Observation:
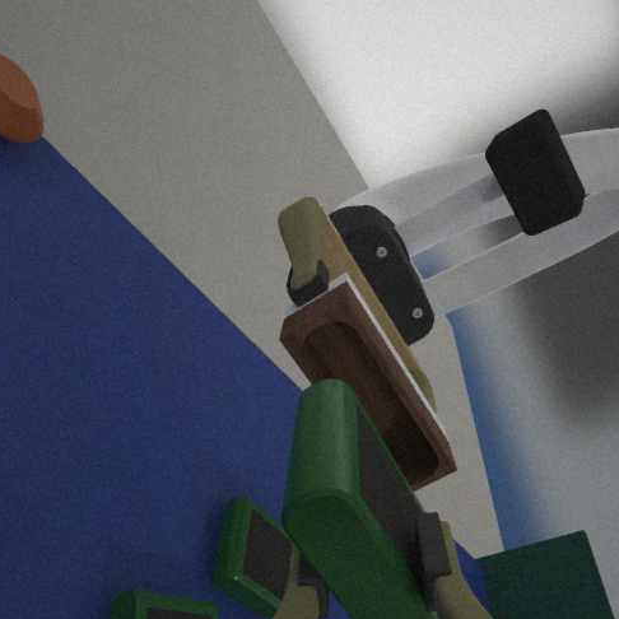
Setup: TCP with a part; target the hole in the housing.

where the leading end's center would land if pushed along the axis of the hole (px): (366, 429)
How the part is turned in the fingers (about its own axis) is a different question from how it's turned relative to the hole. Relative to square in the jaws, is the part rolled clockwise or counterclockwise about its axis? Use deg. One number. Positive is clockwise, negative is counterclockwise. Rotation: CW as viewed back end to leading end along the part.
-24
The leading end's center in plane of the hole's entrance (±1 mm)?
no
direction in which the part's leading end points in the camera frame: [-0.03, -0.47, 0.88]
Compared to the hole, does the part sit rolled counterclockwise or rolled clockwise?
clockwise
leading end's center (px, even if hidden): (368, 468)
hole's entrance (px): (374, 409)
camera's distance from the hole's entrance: 18.5 cm
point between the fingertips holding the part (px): (371, 535)
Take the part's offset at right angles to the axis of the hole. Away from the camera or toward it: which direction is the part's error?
Away from the camera.
